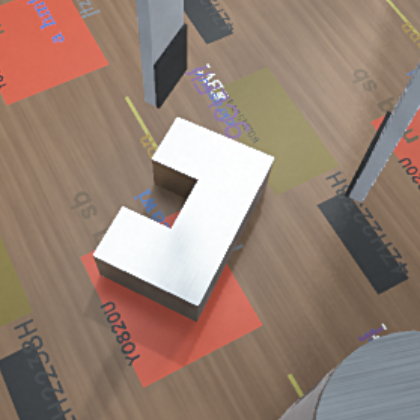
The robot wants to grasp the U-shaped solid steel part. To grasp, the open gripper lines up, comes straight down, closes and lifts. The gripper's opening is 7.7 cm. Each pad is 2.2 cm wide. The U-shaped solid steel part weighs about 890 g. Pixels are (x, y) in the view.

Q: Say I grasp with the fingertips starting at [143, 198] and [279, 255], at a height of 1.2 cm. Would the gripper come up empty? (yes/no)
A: no
